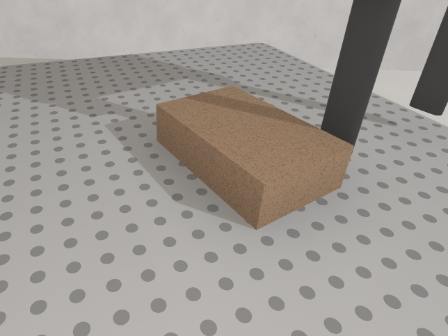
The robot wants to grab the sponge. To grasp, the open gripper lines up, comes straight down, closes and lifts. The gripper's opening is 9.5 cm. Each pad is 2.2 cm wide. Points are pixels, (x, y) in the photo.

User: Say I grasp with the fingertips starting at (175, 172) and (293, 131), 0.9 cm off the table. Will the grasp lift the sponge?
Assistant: Yes
